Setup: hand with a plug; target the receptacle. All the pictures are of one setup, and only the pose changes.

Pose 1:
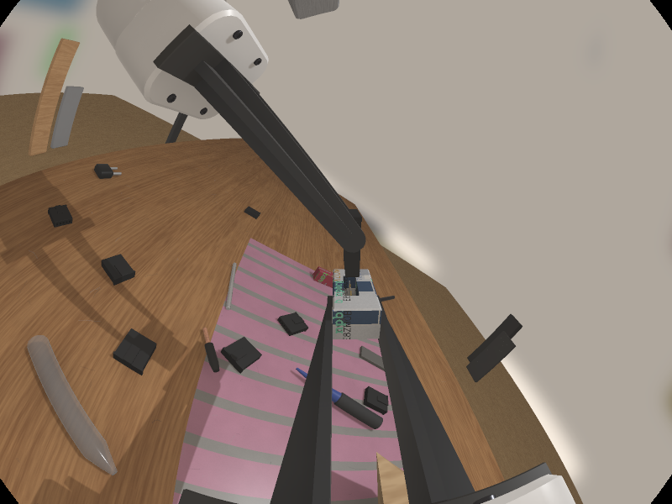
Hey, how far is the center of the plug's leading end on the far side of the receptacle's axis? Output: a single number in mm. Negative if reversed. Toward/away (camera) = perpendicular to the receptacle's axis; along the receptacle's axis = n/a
0
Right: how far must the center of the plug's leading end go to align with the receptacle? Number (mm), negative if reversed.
0
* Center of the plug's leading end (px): [350, 268]
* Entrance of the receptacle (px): [350, 284]
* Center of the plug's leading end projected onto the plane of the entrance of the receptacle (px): [350, 284]
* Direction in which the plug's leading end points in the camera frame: [0.00, 0.95, 0.30]

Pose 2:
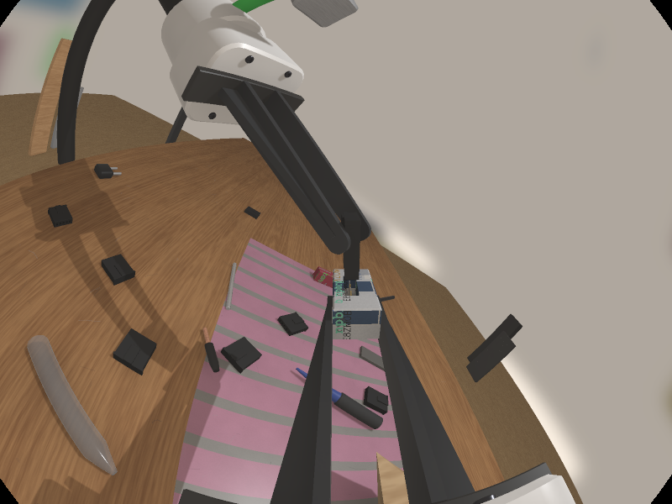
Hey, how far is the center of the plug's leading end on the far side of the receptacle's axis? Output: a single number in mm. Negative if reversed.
0
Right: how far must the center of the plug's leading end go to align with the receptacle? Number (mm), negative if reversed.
0
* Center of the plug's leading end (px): [350, 270]
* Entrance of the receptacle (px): [350, 284]
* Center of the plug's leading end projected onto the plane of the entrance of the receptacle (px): [350, 284]
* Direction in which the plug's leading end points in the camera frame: [0.00, 0.95, 0.31]

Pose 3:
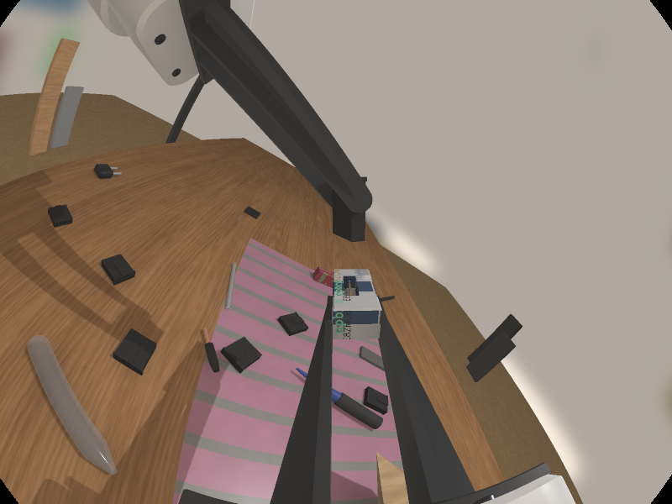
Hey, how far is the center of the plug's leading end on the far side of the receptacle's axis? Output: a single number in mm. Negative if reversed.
-2
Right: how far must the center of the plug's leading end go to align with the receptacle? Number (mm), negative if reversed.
2
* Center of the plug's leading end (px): [347, 236]
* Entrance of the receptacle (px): [350, 284]
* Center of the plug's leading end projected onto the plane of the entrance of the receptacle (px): [346, 286]
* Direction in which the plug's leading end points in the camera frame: [0.00, 0.97, 0.25]

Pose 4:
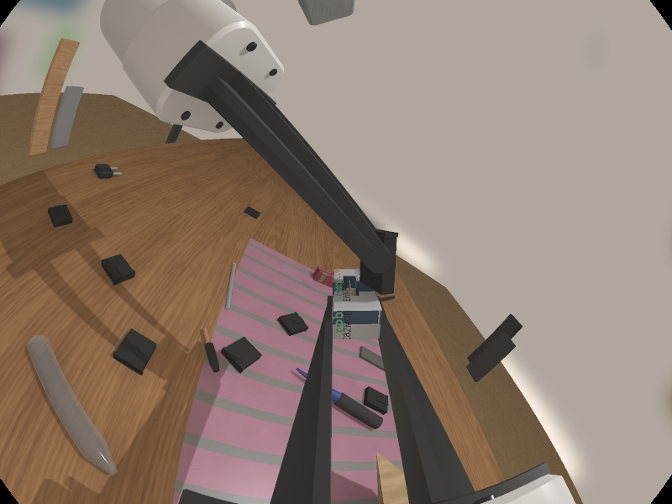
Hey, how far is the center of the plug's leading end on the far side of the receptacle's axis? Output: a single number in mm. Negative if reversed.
-6
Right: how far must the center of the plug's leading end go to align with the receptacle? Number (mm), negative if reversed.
-13
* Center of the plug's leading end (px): [375, 287]
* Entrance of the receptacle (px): [350, 284]
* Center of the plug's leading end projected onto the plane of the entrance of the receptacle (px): [375, 290]
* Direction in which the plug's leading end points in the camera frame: [-0.01, 0.99, 0.17]

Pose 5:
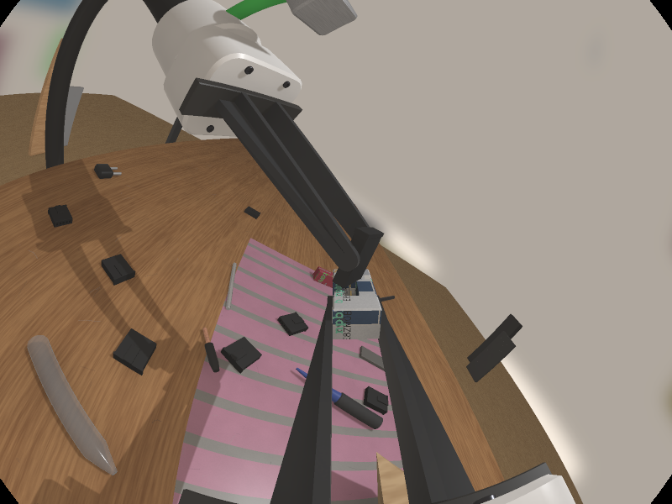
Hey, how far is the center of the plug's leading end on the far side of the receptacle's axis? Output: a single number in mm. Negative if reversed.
-1
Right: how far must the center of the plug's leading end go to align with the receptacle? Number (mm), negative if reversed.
2
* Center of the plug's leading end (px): [347, 280]
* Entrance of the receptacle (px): [350, 284]
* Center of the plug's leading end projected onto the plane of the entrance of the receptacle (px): [347, 285]
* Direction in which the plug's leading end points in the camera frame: [-0.39, 0.87, 0.29]

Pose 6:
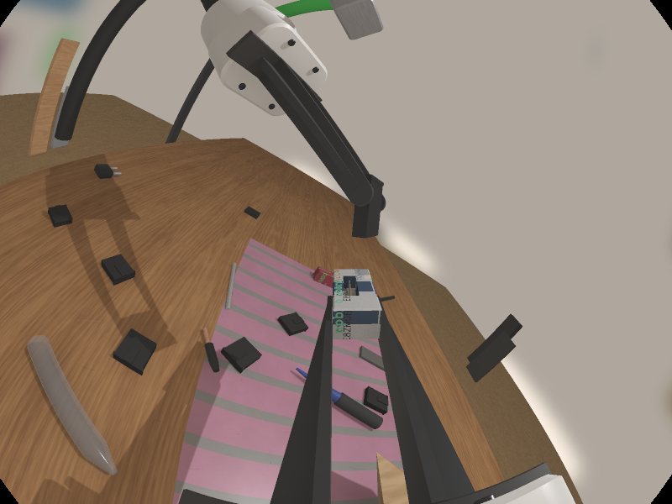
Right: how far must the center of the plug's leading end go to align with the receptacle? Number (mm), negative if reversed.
-7
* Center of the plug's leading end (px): [365, 236]
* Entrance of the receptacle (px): [350, 284]
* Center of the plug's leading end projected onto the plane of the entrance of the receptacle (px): [363, 284]
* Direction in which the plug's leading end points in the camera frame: [-0.09, 0.98, 0.16]

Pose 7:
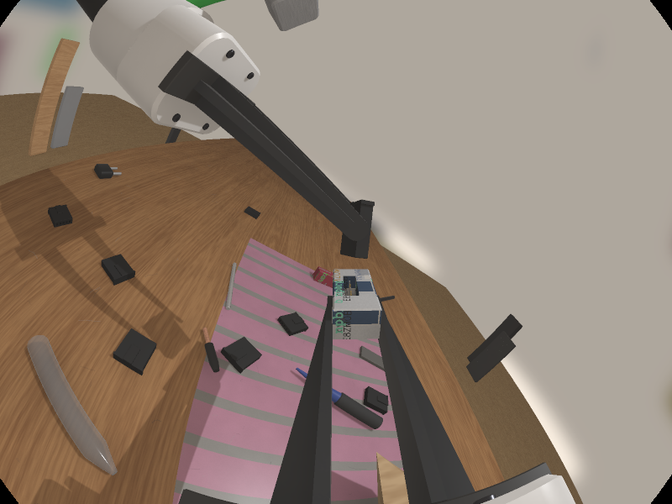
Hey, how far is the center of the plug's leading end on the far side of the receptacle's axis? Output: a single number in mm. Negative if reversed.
7
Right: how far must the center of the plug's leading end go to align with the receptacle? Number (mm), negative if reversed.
-1
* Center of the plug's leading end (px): [352, 256]
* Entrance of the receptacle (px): [350, 284]
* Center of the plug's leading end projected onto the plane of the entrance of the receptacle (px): [352, 279]
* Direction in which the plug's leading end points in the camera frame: [-0.11, 0.99, 0.03]

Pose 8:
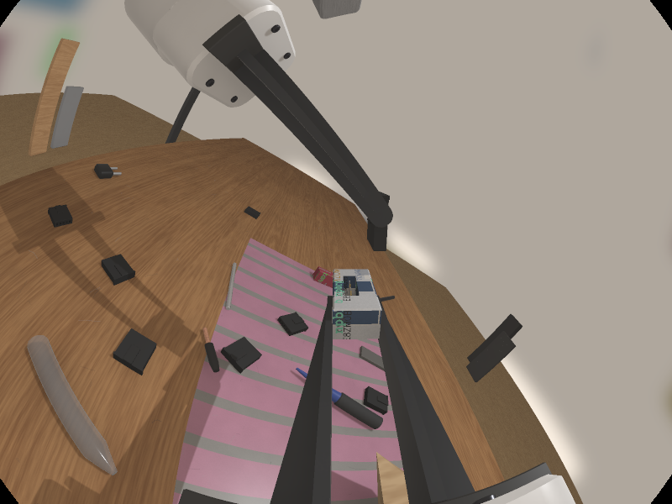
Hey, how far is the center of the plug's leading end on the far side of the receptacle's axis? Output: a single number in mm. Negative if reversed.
15
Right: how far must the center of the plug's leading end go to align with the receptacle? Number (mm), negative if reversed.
-13
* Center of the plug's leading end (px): [375, 244]
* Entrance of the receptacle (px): [350, 284]
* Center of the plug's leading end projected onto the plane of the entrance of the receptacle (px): [374, 275]
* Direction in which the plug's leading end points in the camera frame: [0.00, 0.95, 0.31]
